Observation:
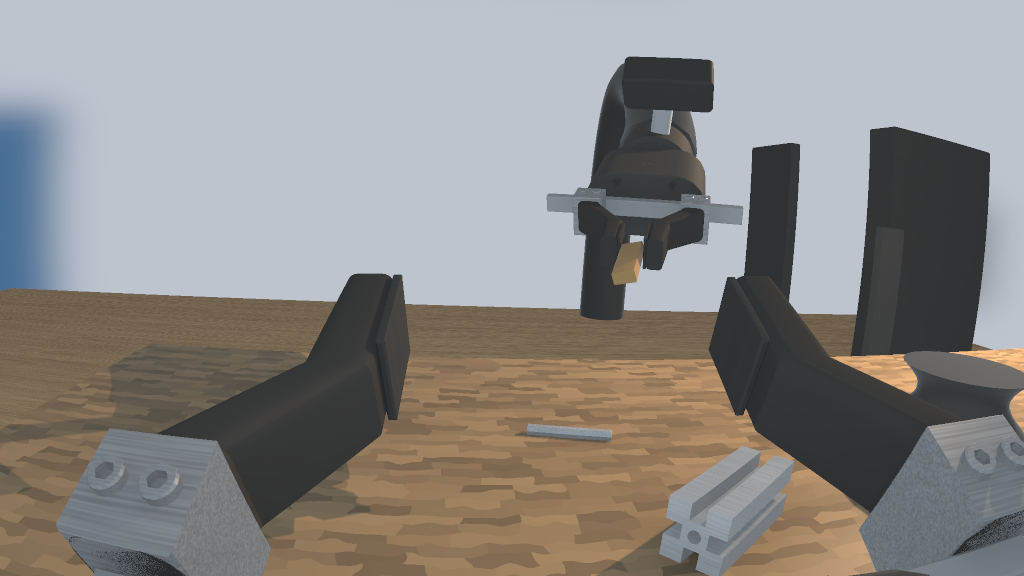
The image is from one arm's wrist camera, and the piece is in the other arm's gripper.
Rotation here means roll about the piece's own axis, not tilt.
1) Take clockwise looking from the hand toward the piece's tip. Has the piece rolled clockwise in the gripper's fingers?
yes
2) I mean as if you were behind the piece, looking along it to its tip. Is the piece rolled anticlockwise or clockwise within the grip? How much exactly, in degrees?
clockwise, 14 deg
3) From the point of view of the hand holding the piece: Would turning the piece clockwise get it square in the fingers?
no
